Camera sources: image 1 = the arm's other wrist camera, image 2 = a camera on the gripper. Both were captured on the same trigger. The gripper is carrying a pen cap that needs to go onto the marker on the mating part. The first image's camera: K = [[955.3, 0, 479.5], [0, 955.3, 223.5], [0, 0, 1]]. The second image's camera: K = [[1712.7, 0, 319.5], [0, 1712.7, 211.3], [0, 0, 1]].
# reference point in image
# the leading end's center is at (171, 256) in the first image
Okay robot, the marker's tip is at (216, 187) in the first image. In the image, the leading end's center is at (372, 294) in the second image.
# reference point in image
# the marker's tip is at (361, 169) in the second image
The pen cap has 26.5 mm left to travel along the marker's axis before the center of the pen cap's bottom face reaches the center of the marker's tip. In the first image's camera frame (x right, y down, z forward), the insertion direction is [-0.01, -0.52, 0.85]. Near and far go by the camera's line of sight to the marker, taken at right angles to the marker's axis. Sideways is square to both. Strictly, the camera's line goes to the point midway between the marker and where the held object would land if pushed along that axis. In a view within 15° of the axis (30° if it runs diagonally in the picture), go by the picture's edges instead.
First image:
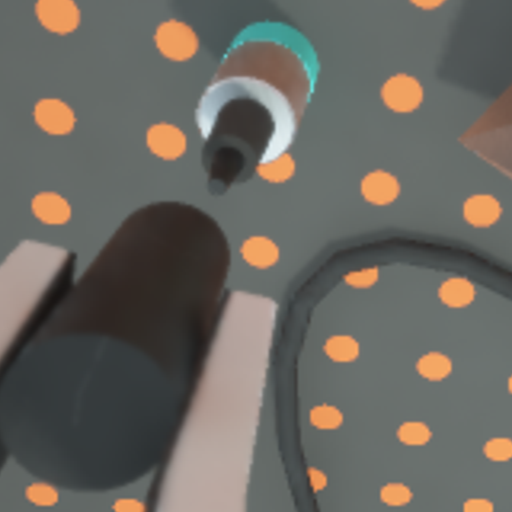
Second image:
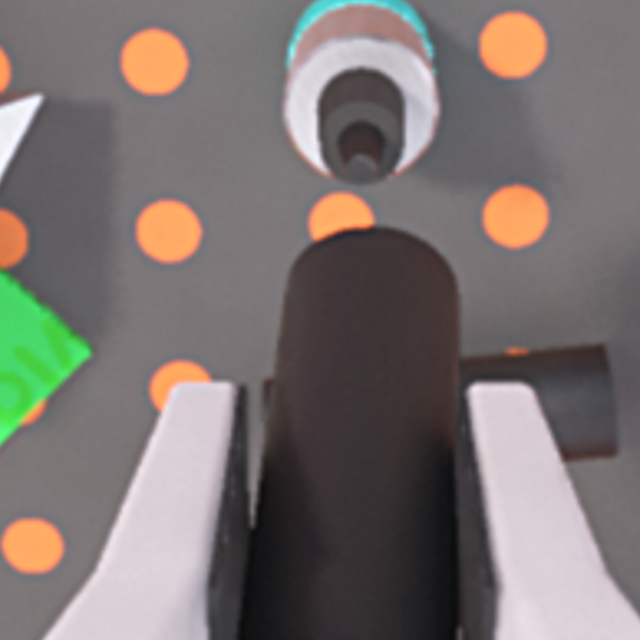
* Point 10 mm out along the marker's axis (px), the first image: (202, 219)
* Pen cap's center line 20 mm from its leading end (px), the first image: (144, 307)
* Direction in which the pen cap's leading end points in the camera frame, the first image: [-0.15, -0.27, 0.95]
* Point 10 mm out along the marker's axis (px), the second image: (362, 198)
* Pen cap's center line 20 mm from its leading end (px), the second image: (361, 445)
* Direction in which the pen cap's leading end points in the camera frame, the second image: [0.07, -0.57, 0.82]
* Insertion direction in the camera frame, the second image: [0.02, -0.31, 0.95]
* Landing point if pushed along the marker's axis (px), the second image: (369, 204)
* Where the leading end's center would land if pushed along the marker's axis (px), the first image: (215, 166)

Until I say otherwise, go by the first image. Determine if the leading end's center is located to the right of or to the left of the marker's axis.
Left

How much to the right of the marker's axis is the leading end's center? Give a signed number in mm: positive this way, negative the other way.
-2

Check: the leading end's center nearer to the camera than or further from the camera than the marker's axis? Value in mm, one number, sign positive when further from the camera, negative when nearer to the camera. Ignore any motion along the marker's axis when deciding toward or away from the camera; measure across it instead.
-4

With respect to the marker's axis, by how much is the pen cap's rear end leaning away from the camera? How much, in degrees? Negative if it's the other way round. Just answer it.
-17

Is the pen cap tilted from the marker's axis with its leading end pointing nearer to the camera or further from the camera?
Further
